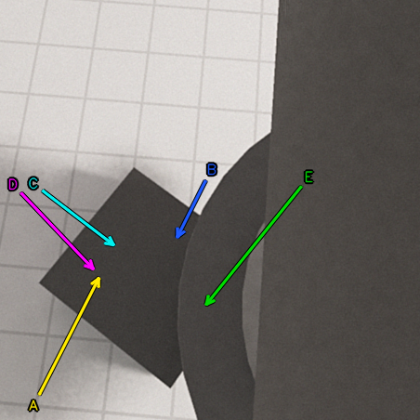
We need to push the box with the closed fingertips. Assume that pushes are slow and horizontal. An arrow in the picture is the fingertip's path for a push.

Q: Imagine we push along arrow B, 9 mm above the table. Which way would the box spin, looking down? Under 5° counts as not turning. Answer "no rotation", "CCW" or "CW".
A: no rotation
